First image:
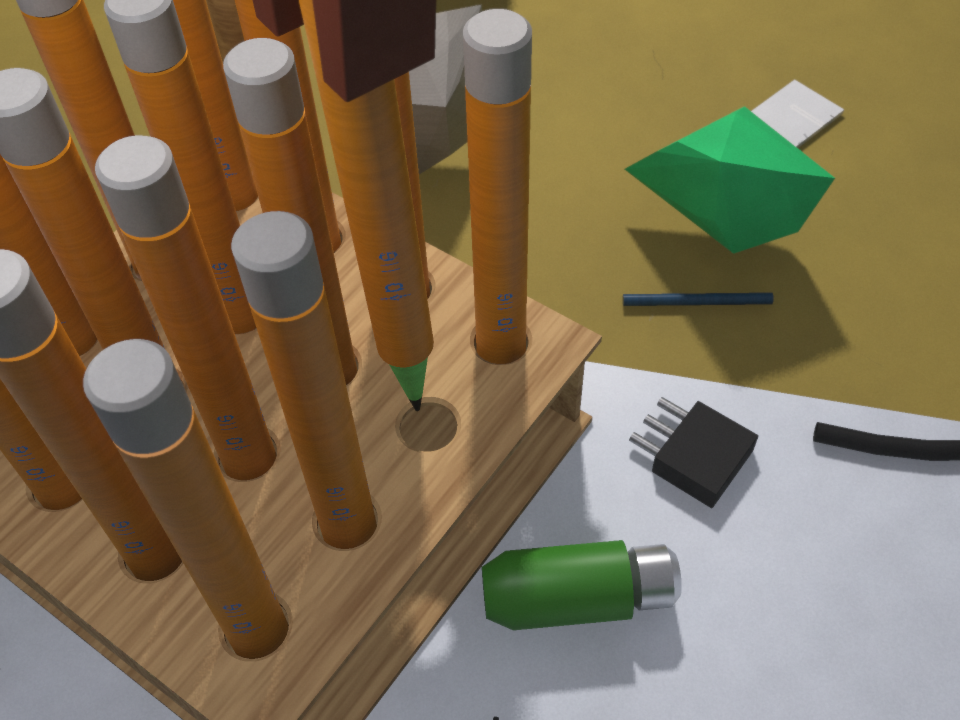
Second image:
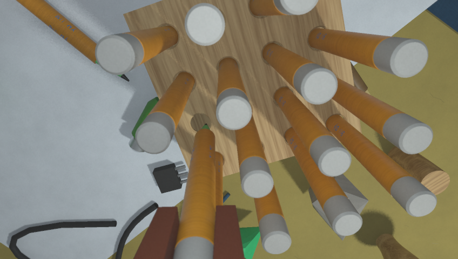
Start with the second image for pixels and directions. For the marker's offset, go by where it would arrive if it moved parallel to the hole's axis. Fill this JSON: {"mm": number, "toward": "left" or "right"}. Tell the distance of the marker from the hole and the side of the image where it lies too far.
{"mm": 4.6, "toward": "right"}
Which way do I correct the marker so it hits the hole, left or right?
left
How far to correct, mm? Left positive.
4.6 mm
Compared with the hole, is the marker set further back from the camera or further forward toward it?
Further forward
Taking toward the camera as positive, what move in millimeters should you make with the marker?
-0.9 mm
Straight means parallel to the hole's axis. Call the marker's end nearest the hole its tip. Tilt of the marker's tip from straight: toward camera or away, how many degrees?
Away, 2°
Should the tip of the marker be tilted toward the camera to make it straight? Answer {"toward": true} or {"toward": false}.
{"toward": true}
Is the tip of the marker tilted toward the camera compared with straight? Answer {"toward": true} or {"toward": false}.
{"toward": false}
